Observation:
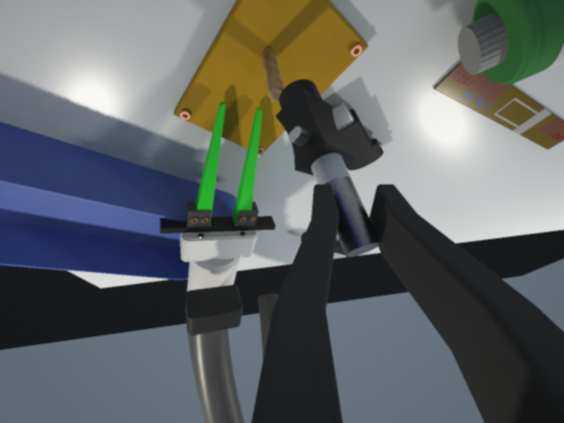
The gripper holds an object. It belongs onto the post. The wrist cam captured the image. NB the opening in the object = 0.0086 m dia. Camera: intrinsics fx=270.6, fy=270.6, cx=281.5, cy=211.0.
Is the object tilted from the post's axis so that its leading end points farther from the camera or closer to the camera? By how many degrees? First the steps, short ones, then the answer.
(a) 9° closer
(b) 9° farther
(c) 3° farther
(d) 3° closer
If it were straight, the object would be seen about 37° from end-on
It's seen about 46° from end-on
Its back end leans 46 - 37 = 9° farther from the camera, so its leading end points closer to the camera
=> a
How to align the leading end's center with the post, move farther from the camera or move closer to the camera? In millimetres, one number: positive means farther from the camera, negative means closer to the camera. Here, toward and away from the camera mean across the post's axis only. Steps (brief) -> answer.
Leading end at (298, 96), post at (277, 95)
Gap along the axis ≈ 1.8 mm
Pushed straight on, it lands at (297, 93)
Its miss has a component of 4.4 px farther from the camera
Scale that way ≈ 1.81 px/mm
Offset = 4.4 / 1.81 = 2.4 mm
=> -2.4
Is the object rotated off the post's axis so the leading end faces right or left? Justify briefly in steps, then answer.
Leading end at (298, 96)
50 mm back along its center line: (334, 182)
If it were straight, that would be at (320, 177)
The difference has a component of 14.0 px right
At about 2.56 px/mm, that's 14.0 / 2.56 = 5.5 mm
Its back end leans asin(5.5 / 50) = 6° that way, so its leading end points left
=> Left
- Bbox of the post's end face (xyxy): [271, 89, 283, 100]
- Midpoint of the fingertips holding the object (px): (350, 205)
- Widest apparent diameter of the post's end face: 12 px
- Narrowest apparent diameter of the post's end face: 11 px
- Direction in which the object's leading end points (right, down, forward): [-0.27, -0.87, 0.40]
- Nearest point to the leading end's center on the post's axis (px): (277, 97)
